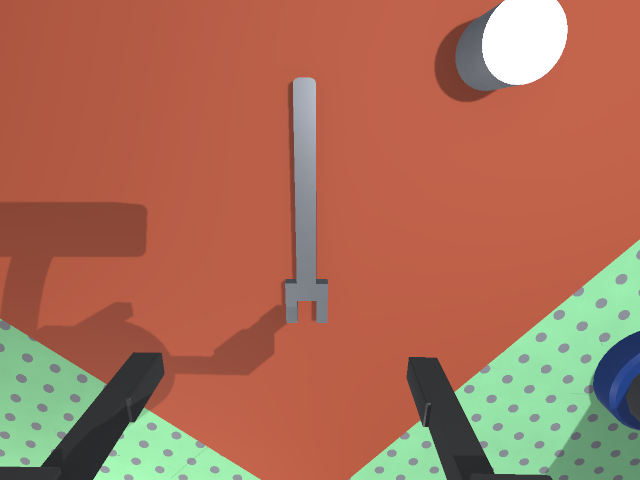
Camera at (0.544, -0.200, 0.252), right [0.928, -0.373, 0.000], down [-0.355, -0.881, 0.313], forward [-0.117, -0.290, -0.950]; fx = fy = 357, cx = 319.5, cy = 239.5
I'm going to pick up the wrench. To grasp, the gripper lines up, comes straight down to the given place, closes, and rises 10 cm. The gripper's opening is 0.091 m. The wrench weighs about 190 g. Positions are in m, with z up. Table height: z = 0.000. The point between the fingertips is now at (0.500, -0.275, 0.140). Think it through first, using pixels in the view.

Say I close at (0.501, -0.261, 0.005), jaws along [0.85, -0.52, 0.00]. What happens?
Open fingertips: (233, 219) and (358, 239)
Their height above the table: 0.005 m
Way in: clear.
The fingers overlap it by 0.004 m from their tips.
Width at the pads: 0.015 m
Once gripped, the pads press on it about 5° from head-on.
Weight: about 190 g
Center of mass: (306, 223), 0.006 m horizontally from the middle of where it's gripped
The pads can hold that.
Answer: It's held firmly, and lifts cleanly.
